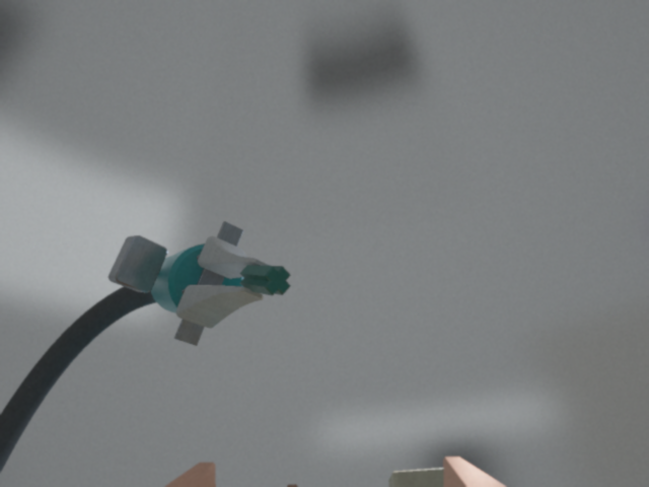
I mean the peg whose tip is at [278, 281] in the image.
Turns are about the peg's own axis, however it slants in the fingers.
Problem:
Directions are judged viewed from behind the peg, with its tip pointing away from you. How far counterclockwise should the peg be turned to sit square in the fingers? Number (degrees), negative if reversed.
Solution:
-21.5

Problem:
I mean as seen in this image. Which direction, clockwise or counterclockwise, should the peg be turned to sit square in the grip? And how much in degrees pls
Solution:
Counterclockwise, 21.5°

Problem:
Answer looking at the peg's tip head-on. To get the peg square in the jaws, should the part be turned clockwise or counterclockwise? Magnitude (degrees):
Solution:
Counterclockwise, 21.5°
